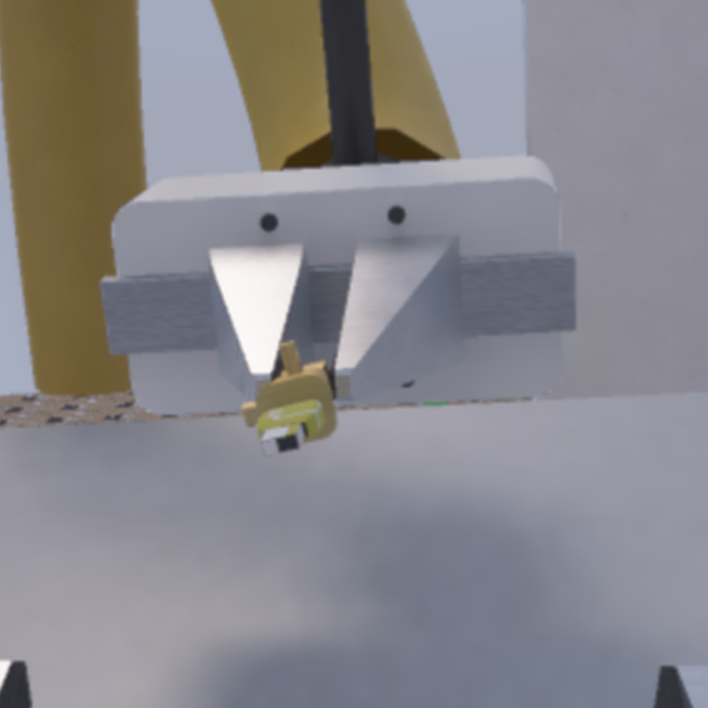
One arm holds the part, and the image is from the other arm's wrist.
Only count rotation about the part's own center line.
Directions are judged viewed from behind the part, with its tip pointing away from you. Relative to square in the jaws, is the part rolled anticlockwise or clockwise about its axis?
clockwise
